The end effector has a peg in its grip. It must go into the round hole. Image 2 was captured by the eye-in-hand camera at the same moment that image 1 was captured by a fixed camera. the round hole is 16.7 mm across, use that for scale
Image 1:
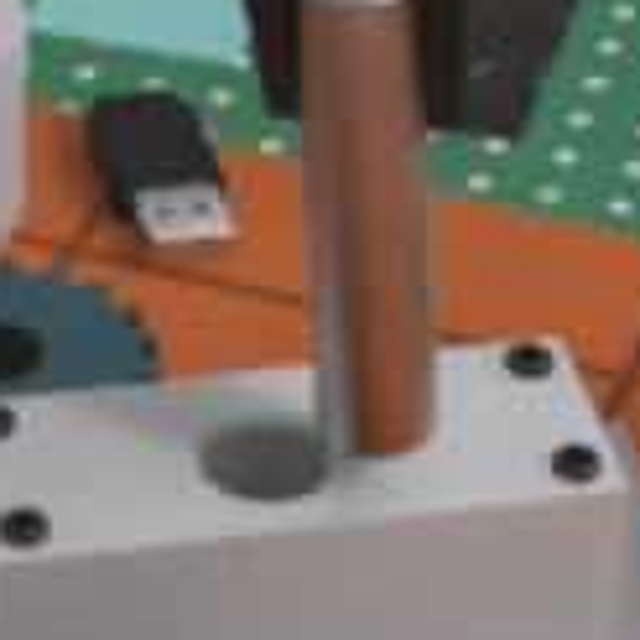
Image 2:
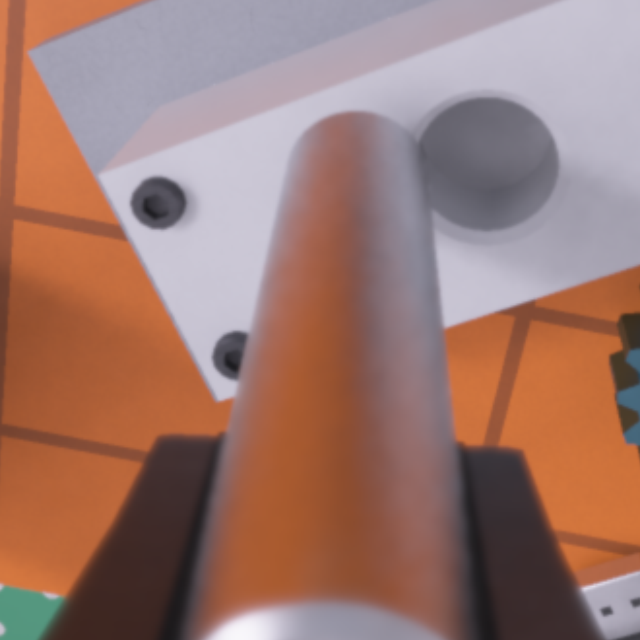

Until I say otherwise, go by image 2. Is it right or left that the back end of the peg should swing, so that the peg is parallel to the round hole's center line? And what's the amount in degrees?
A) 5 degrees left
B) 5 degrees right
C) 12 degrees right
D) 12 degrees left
A

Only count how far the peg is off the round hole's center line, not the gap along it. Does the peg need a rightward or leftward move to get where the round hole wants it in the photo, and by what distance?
Rightward, 14 mm

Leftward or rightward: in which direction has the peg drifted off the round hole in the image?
Leftward

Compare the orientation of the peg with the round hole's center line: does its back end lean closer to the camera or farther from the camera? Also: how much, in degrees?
1 degree farther

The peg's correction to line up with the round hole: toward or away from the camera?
Away

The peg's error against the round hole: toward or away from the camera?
Toward
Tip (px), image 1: x=378, y=429
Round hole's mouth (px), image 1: x=266, y=454
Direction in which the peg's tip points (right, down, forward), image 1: [0.04, 0.85, 0.52]
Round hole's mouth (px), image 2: x=486, y=169
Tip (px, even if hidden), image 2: x=357, y=173
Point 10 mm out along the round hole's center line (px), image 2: x=487, y=206
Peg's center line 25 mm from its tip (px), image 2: x=350, y=293
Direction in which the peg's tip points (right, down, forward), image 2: [-0.03, -0.36, 0.93]
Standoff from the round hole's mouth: 8 mm
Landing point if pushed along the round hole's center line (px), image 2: x=364, y=147
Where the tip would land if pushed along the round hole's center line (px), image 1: x=375, y=479

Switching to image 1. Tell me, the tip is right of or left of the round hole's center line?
Right

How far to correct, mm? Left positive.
14 mm

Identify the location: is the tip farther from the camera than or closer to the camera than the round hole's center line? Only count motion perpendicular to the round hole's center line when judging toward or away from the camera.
Closer

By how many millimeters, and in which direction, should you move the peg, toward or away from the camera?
4 mm away from the camera
